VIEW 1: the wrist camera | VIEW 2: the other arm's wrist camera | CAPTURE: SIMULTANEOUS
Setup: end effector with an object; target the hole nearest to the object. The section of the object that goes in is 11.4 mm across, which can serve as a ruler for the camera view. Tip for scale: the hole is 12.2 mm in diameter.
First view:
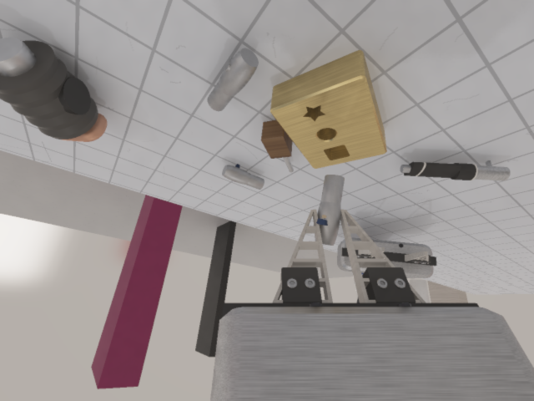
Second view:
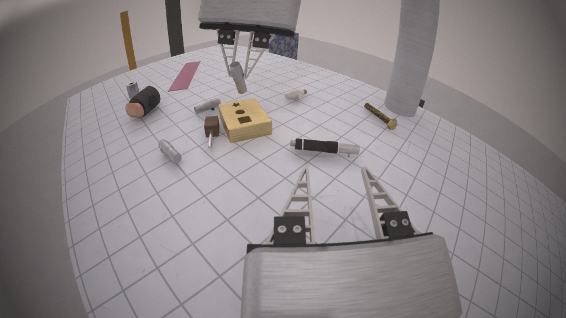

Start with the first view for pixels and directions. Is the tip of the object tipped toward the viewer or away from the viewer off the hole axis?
Toward

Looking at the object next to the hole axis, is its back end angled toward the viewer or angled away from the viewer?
Away

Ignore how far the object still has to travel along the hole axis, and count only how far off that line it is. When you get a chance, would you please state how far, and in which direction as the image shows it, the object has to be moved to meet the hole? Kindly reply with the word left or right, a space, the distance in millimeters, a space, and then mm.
left 4.4 mm

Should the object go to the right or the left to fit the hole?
It should go to the left.

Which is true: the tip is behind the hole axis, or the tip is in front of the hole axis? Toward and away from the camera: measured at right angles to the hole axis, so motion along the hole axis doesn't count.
Behind

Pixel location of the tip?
(334, 176)

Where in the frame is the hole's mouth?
(326, 135)

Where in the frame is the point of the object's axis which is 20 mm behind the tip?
(329, 210)

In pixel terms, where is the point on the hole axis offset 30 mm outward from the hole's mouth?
(326, 176)

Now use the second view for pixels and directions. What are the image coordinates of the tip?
(242, 90)

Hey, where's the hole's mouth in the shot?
(240, 111)

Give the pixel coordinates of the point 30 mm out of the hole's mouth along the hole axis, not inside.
(238, 90)

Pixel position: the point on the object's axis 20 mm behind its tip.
(238, 78)

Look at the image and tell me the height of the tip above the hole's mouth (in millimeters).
29.5 mm

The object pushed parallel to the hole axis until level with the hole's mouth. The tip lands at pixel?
(243, 112)

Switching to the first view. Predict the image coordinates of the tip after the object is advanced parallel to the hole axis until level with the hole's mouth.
(333, 136)
